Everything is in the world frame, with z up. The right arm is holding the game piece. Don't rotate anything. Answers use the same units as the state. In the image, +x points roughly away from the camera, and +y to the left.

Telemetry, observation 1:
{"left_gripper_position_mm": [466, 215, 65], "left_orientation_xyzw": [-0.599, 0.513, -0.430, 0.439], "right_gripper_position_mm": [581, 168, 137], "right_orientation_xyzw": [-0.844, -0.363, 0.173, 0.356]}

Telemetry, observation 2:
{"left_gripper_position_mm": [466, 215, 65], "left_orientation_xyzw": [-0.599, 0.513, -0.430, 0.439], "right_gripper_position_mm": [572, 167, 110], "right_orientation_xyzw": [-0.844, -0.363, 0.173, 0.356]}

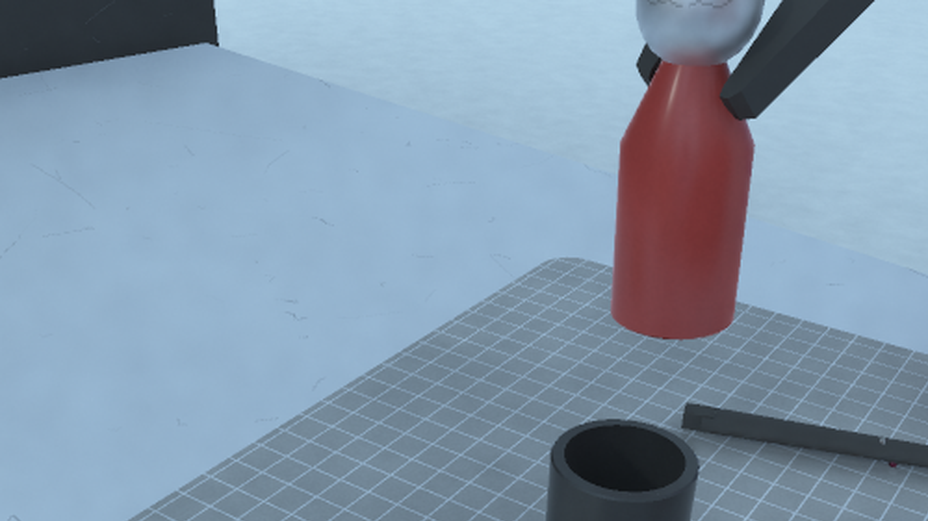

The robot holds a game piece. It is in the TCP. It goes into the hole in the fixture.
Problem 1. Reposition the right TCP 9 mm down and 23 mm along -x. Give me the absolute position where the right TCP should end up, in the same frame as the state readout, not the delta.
[549, 167, 101]
